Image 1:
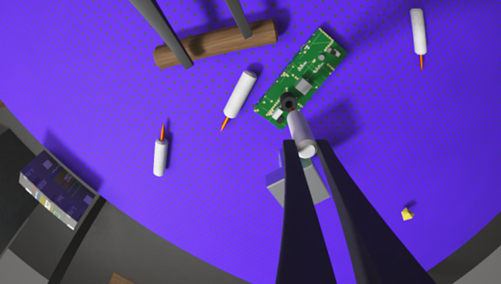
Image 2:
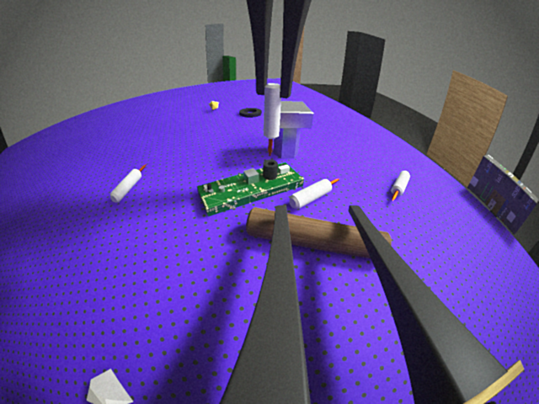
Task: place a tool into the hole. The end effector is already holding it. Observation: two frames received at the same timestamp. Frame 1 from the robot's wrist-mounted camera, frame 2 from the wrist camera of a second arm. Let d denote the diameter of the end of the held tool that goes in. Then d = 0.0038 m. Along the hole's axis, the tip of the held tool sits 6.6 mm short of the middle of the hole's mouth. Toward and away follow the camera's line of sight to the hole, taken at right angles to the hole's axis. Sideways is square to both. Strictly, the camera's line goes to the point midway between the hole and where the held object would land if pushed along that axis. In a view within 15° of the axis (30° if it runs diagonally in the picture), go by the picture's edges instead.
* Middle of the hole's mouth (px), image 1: (289, 104)
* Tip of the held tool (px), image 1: (291, 107)
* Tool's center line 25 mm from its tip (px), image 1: (297, 121)
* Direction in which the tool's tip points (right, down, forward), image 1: [0.00, -0.50, 0.86]
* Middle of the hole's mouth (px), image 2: (270, 163)
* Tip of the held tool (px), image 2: (269, 156)
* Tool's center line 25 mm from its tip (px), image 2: (271, 128)
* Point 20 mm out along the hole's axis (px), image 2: (271, 142)
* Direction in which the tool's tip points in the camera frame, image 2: [-0.04, 0.78, 0.63]
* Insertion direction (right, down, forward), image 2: [-0.03, 0.75, 0.66]
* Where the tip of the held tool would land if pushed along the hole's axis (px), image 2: (269, 163)
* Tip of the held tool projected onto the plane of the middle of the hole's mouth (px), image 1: (290, 104)
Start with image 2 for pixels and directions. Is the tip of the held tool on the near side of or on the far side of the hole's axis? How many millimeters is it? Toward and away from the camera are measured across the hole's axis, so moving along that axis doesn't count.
0.1 mm to the near side
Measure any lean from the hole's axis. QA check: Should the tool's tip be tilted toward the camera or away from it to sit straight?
The tip should be tilted 2.1° away from the camera.
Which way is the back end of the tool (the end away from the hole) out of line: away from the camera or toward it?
Away from the camera
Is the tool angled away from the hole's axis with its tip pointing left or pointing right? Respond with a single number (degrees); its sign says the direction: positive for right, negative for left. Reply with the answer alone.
-0.7
